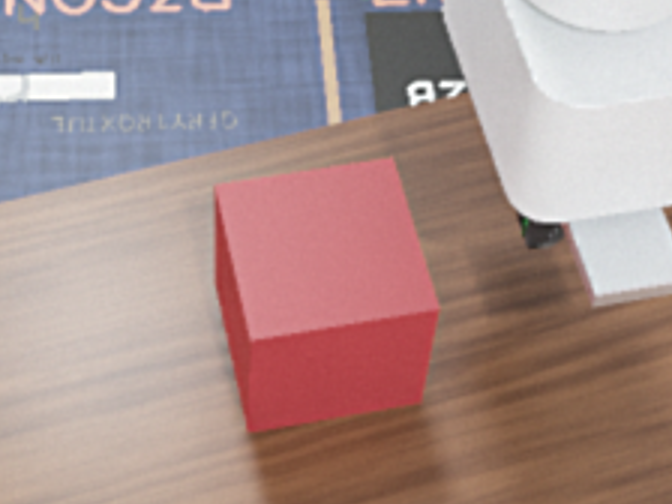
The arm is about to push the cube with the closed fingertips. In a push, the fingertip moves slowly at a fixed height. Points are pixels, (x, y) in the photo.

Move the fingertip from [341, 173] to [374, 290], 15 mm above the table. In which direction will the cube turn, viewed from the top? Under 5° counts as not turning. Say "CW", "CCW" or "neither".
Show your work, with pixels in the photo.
In the photo, it goes mostly down.
The center of mass is at [319, 295]. Projected to the push's height, it's at [318, 315].
The push's line passes right of the center of mass.
Pushing down, right of the center of mass, turns it clockwise.
Answer: CW
